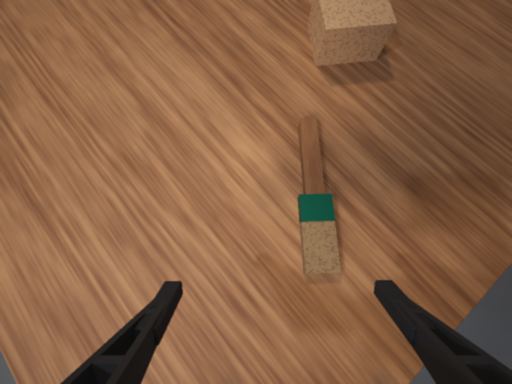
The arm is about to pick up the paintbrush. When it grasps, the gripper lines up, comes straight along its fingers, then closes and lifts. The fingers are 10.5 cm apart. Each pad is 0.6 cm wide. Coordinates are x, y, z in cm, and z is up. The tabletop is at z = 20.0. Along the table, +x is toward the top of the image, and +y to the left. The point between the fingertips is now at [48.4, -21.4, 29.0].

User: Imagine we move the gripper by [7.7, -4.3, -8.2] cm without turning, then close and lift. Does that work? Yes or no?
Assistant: Yes

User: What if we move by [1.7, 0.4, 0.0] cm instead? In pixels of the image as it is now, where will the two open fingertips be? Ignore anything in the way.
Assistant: [178, 255] and [362, 254]

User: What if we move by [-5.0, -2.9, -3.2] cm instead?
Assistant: [238, 367] and [408, 368]

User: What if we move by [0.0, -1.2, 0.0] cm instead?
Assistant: [204, 287] and [395, 287]

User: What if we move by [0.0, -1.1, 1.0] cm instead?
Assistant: [198, 289] and [403, 288]

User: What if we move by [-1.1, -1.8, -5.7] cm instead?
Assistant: [227, 295] and [365, 295]

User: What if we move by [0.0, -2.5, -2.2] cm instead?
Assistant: [232, 284] and [397, 283]

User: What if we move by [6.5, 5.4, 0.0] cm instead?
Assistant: [106, 177] and [273, 176]

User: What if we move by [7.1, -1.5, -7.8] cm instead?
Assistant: [230, 198] and [342, 197]
